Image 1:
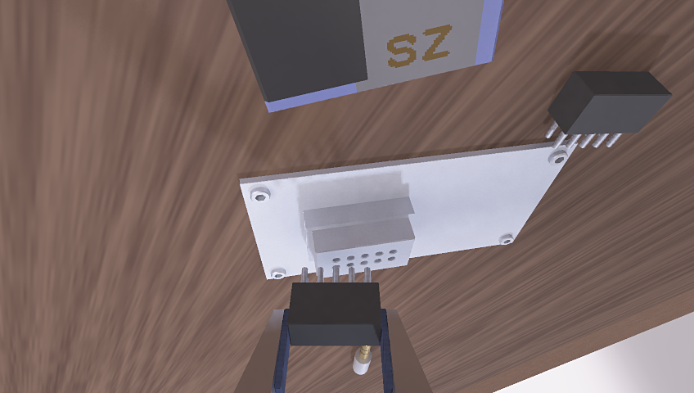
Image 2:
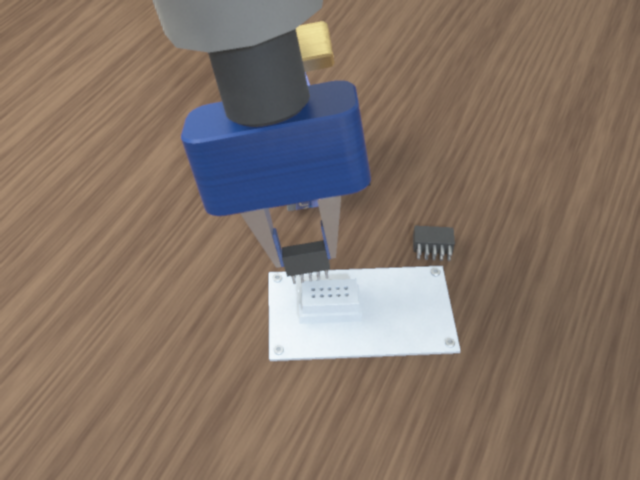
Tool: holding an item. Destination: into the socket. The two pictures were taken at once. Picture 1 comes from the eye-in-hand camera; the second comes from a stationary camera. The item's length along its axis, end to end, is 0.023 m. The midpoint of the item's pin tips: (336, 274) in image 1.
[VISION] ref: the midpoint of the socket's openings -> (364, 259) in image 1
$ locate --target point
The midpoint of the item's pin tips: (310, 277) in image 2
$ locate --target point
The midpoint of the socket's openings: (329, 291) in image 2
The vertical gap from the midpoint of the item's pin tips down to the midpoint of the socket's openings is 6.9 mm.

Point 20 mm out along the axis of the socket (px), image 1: (377, 313)
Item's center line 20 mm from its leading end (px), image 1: (335, 327)
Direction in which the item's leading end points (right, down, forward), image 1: [0.00, -0.62, 0.78]
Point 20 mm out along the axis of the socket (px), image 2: (330, 271)
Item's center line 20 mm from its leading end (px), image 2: (304, 252)
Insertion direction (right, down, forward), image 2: [-0.01, 0.65, 0.76]
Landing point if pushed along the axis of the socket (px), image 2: (310, 284)
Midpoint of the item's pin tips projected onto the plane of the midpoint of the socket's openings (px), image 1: (332, 256)

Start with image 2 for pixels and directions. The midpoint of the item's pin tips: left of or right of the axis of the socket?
Left

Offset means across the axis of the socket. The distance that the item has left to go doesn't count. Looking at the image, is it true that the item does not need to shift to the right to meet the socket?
No

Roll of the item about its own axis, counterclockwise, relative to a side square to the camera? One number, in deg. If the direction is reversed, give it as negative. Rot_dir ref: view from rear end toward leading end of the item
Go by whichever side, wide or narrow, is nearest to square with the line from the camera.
-7

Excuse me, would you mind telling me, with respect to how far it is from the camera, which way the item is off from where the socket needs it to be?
Too far from the camera

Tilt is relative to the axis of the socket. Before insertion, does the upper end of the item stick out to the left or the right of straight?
left

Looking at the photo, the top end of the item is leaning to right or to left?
left

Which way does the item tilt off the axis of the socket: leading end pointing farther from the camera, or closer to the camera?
Closer
